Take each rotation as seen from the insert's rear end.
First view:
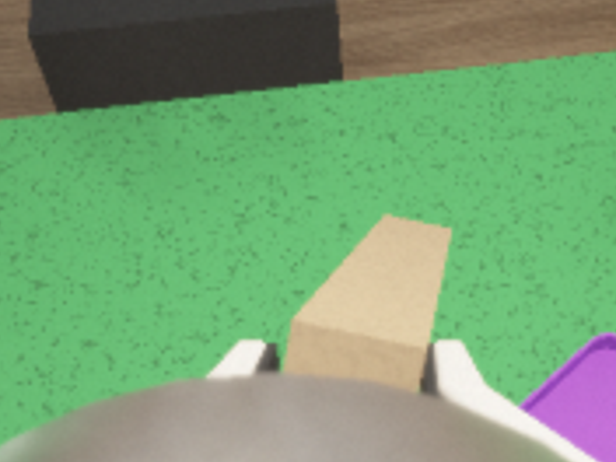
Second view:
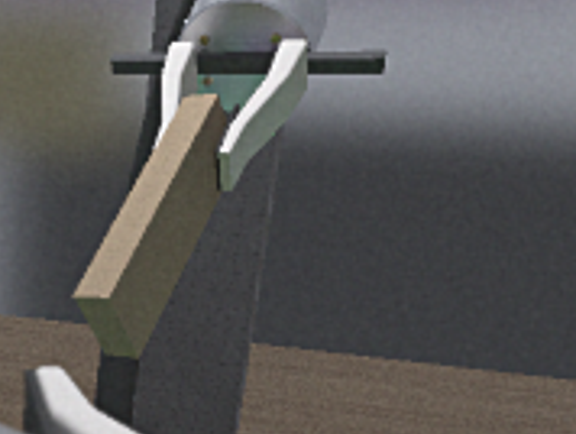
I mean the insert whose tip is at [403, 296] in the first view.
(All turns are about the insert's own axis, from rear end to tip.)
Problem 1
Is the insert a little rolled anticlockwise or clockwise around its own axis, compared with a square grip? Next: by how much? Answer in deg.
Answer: clockwise, 11°
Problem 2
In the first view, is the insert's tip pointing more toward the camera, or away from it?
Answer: away
